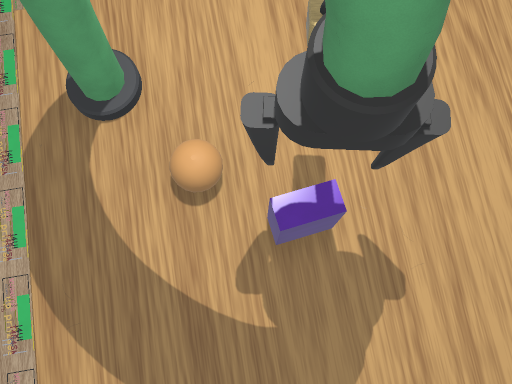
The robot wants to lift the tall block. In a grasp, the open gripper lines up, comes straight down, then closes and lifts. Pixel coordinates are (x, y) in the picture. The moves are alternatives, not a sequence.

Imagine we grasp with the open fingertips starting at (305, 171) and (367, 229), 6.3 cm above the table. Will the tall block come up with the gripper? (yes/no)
no

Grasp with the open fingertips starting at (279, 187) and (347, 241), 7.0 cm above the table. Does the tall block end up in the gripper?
Yes

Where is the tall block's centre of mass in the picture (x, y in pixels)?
(303, 214)

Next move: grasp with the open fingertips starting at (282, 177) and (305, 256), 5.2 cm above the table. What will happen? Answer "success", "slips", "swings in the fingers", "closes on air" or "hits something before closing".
success

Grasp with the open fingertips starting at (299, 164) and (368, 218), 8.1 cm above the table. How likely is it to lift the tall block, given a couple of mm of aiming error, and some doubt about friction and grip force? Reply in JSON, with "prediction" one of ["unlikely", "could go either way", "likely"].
{"prediction": "unlikely"}

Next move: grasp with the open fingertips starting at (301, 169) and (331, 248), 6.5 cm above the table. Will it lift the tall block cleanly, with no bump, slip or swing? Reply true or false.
true

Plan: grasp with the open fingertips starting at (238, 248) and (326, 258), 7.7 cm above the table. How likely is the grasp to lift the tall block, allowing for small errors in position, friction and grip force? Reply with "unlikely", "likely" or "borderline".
unlikely

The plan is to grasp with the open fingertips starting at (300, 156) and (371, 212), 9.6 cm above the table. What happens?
It slips out as the fingers close.

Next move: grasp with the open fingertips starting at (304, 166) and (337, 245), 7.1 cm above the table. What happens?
It's held firmly, and lifts cleanly.

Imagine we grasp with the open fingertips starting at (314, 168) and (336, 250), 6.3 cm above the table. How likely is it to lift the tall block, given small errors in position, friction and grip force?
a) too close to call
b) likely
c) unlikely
b
